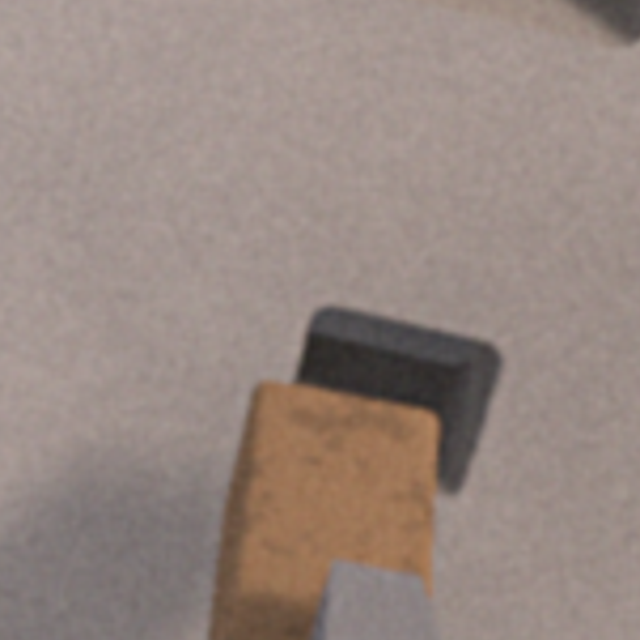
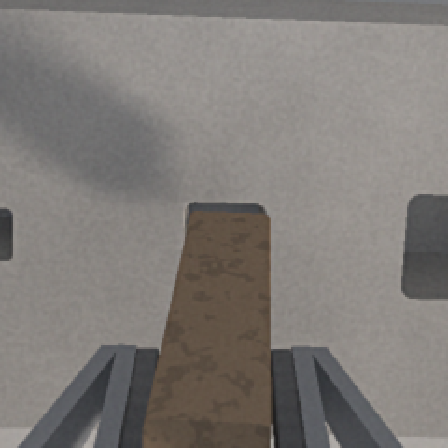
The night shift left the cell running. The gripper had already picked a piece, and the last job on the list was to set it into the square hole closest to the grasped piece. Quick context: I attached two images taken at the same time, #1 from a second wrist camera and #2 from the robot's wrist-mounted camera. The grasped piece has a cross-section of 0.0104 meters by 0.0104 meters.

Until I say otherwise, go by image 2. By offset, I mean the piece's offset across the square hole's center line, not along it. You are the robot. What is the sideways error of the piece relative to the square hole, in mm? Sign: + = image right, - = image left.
+0.7 mm
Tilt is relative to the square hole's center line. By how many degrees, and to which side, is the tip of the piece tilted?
3° to the right
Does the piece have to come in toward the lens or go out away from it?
out
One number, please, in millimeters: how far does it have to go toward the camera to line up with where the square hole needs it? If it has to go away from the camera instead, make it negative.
-2.9 mm
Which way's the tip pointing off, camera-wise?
Toward the camera.
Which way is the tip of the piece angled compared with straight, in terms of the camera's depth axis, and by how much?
Toward the camera, 2°
